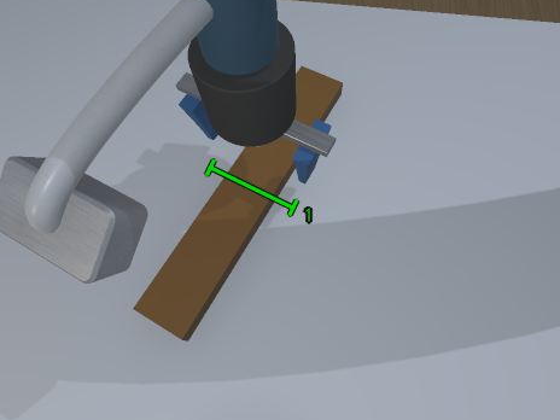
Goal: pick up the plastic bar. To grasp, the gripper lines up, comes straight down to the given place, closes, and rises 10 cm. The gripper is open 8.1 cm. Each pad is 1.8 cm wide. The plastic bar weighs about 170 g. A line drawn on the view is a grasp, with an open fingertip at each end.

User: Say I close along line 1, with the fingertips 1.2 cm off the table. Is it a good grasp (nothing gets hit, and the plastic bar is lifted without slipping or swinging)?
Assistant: Yes.
